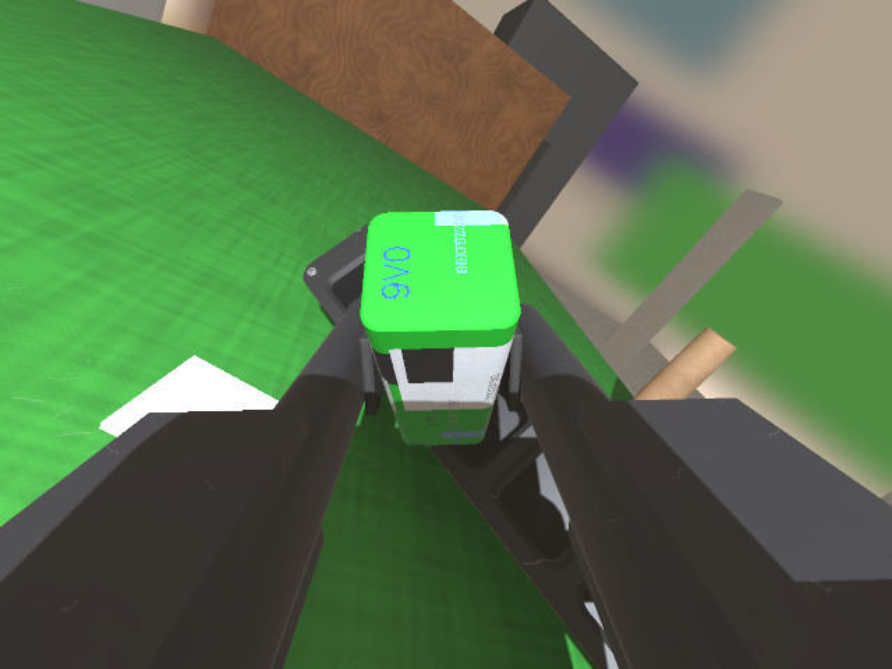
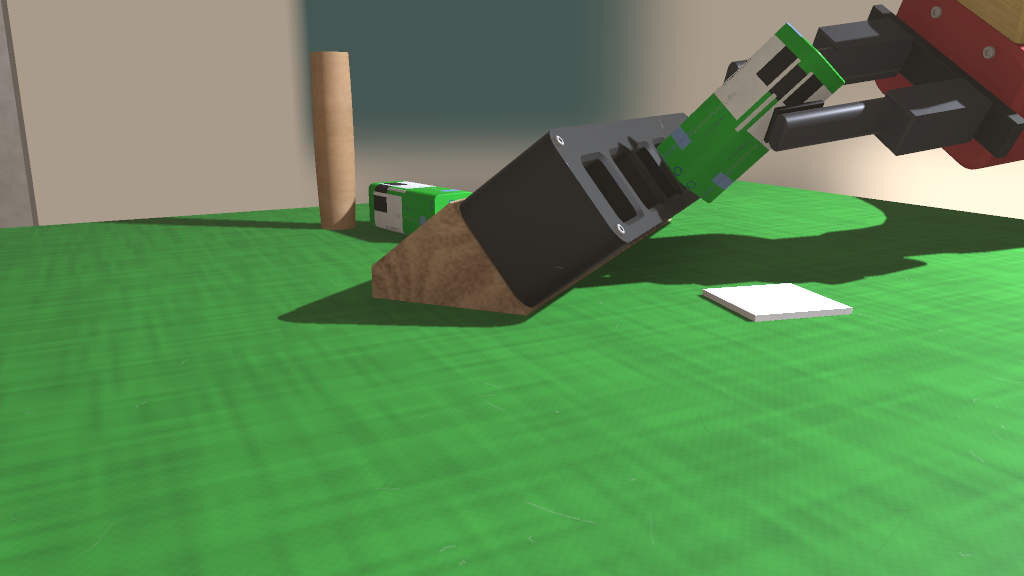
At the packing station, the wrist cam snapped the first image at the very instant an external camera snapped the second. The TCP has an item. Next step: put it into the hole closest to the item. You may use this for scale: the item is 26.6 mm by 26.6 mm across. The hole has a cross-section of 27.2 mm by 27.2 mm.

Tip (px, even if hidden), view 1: (442, 404)
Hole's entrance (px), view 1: (478, 410)
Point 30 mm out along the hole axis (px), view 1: (470, 380)
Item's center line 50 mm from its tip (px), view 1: (440, 329)
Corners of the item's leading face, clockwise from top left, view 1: (404, 370), (478, 368), (484, 442), (403, 444)
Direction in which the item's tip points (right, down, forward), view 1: [0.01, 0.50, 0.86]
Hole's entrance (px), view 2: (658, 170)
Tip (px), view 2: (682, 176)
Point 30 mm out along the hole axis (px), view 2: (713, 130)
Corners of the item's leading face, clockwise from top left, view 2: (654, 146), (685, 169), (710, 205), (679, 183)
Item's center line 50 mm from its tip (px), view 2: (771, 93)
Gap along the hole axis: 9.1 mm
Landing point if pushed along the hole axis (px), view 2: (666, 187)
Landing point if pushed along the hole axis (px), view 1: (446, 412)
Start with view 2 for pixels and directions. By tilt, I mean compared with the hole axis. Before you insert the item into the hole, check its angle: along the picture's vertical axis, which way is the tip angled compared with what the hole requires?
Down
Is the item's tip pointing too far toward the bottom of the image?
Yes
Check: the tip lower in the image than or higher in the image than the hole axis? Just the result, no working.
Lower
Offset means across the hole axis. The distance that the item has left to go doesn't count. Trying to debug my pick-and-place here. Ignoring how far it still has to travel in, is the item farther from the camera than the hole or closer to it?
Closer
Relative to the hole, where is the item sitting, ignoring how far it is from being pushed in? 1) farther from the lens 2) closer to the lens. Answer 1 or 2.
2
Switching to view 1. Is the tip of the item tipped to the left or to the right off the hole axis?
Left
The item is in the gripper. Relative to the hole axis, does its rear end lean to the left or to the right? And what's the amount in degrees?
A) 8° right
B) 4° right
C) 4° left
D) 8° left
A
